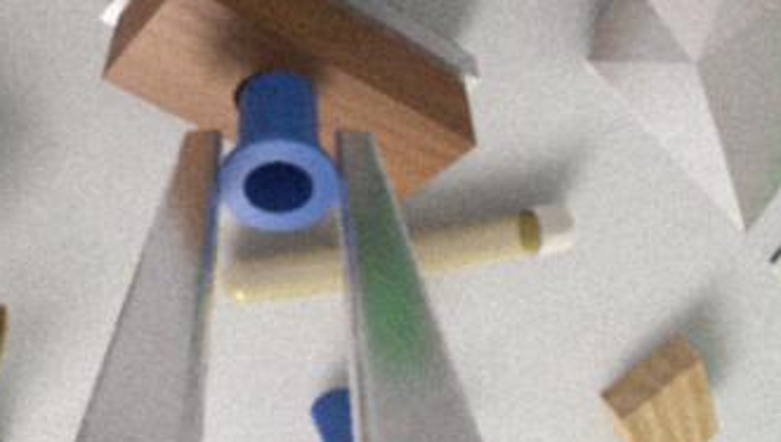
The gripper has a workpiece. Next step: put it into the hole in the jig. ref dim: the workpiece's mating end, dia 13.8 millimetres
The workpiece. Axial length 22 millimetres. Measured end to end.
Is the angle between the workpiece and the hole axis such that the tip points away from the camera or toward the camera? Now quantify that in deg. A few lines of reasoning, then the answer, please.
Tip at (278, 103)
20 mm back along its center line: (278, 179)
If it were straight, that would be at (275, 195)
The difference has a component of 14.9 px toward the camera
At about 3.81 px/mm, that's 14.9 / 3.81 = 3.9 mm
Its tail end leans asin(3.9 / 20) = 11° that way, so its tip points away from the camera
Answer: Away, 11°

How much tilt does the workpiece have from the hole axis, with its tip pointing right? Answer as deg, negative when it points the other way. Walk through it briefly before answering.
Tip at (278, 103)
20 mm back along its center line: (278, 179)
If it were straight, that would be at (275, 195)
The difference has a component of 2.0 px right
At about 6.37 px/mm, that's 2.0 / 6.37 = 0.3 mm
Its tail end leans asin(0.3 / 20) = 1° that way, so its tip points left
Answer: -1

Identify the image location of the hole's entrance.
(273, 100)

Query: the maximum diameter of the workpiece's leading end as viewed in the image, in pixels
79 px

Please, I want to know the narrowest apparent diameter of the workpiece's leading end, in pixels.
63 px

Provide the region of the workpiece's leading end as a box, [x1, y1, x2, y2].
[239, 71, 317, 134]

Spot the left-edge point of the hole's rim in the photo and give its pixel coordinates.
(232, 98)

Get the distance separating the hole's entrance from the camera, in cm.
14.6 cm

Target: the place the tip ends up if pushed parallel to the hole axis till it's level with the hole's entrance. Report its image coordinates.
(278, 97)

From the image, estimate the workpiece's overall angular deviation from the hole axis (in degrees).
11°
